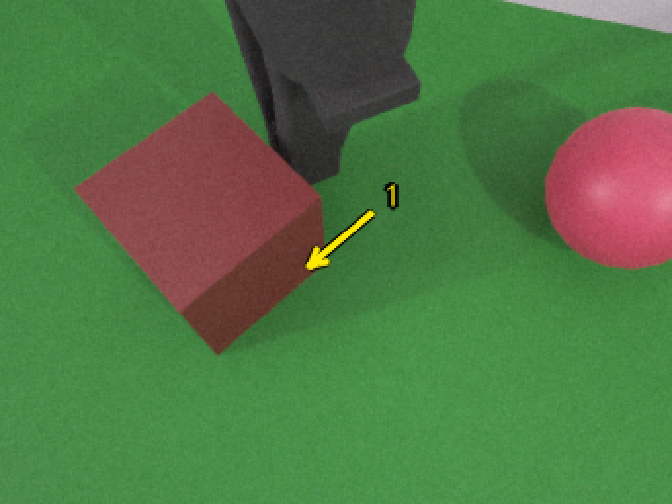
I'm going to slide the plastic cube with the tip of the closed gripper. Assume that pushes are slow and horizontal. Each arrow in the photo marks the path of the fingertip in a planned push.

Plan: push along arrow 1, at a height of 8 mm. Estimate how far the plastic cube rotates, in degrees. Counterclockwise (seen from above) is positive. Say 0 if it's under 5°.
-19
